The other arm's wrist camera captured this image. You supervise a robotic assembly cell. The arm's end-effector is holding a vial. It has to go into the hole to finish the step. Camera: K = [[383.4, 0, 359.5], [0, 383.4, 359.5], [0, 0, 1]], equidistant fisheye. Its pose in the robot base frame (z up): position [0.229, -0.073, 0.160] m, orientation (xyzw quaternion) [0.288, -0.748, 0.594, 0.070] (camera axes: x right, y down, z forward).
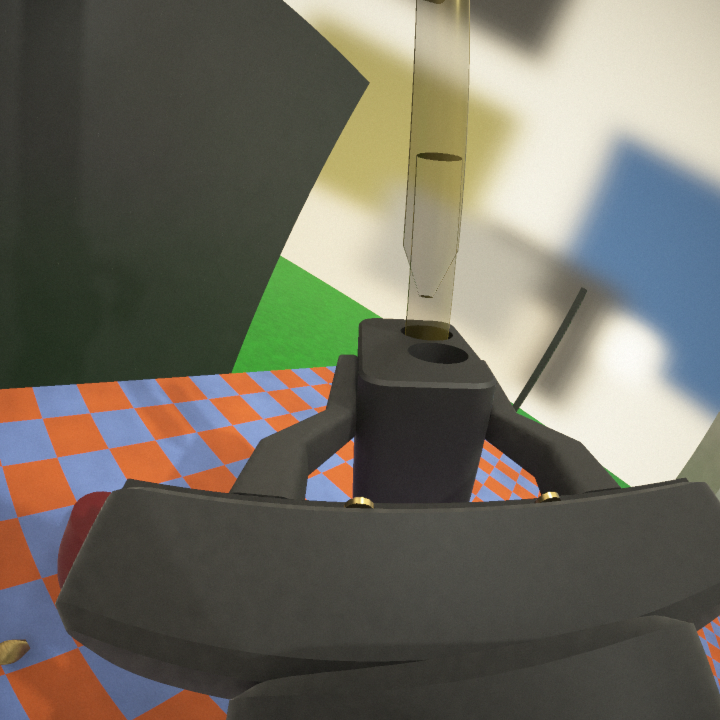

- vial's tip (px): (426, 296)
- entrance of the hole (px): (438, 352)
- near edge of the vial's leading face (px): (425, 297)
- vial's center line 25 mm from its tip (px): (434, 202)
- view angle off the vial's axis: 79 degrees
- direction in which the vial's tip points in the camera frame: [-0.06, 0.93, 0.36]
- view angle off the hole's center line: 71 degrees
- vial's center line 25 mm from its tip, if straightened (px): (432, 202)
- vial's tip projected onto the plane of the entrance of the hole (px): (420, 353)
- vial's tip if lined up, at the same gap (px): (444, 296)
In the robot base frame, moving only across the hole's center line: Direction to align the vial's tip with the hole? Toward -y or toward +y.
-y
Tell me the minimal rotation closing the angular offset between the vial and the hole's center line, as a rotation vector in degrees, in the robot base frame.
[0, 1, 0]
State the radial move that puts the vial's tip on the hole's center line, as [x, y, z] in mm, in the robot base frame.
[-3.8, -3.5, 2.3]
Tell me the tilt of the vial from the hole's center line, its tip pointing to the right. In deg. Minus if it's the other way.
-1
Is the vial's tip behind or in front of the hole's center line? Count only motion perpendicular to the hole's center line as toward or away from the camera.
in front
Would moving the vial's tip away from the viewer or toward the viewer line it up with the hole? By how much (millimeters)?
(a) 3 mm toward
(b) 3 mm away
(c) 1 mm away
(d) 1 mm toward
b
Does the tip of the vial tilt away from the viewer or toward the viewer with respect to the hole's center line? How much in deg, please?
0 degrees
